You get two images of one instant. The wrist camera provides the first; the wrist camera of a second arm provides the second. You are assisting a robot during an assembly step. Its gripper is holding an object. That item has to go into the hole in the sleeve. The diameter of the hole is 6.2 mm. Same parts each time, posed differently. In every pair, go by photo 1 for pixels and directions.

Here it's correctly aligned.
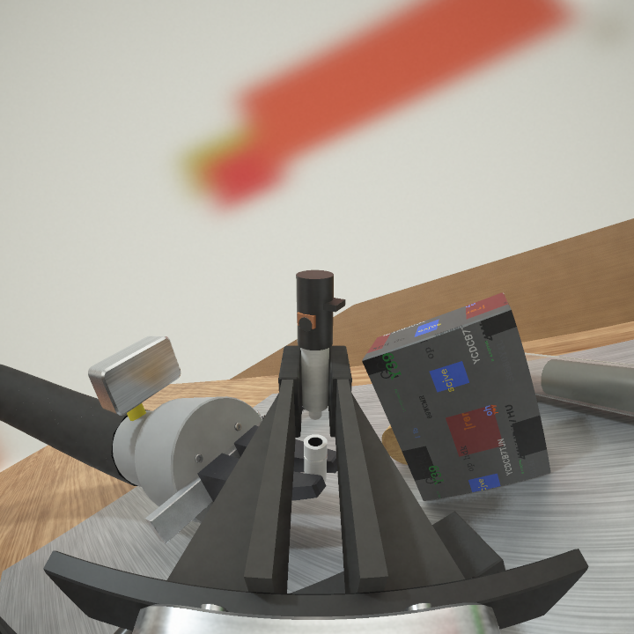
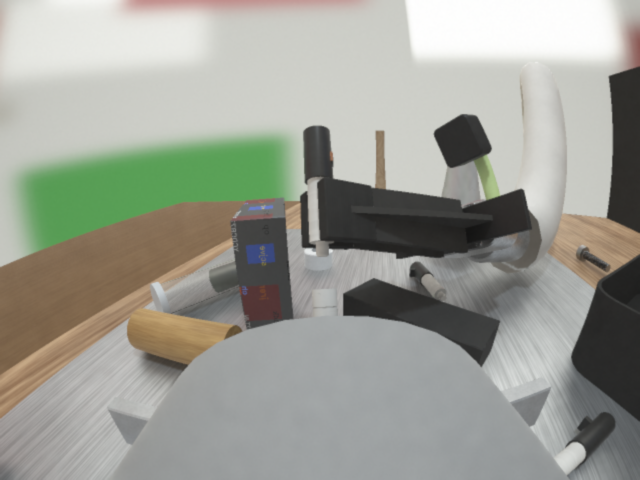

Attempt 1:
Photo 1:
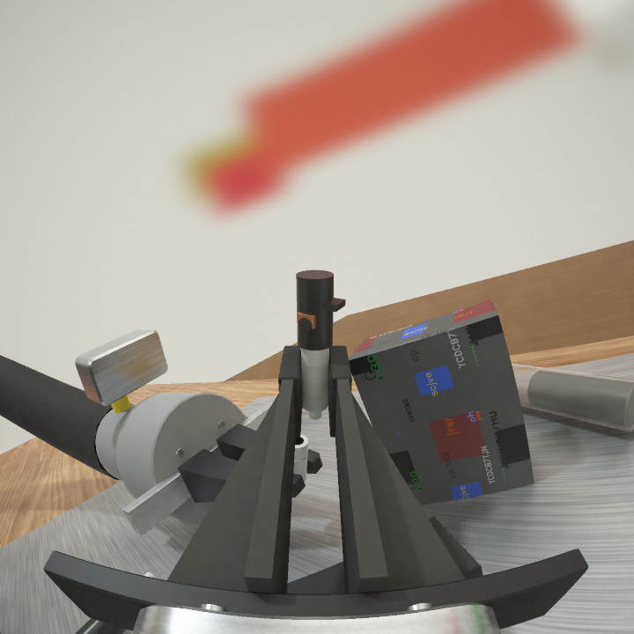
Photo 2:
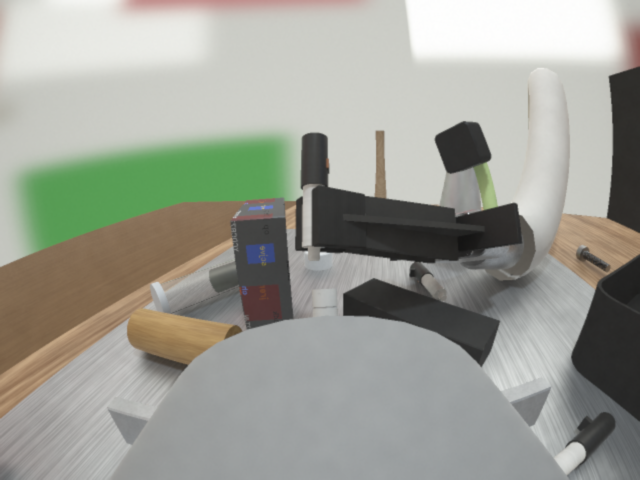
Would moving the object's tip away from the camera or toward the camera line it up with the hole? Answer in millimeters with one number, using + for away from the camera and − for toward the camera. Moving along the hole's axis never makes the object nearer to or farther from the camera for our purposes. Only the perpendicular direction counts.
-0.4
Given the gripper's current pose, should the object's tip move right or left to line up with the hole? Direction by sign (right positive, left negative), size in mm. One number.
-7.5
